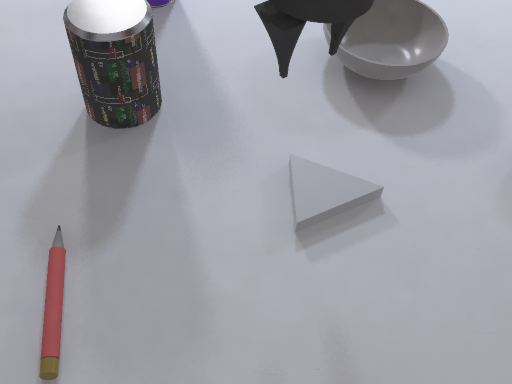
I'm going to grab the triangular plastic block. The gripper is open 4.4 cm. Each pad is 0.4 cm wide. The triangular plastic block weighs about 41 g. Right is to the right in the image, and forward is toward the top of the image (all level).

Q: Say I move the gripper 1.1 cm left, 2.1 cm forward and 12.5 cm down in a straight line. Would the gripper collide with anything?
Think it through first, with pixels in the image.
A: Path of the gripper's tip: (308, 64) to (279, 153)
Height above the table: 12.0 cm to -0.5 cm
After 12.3 cm, a finger hits the table at (262, 162).
Answer: Yes.
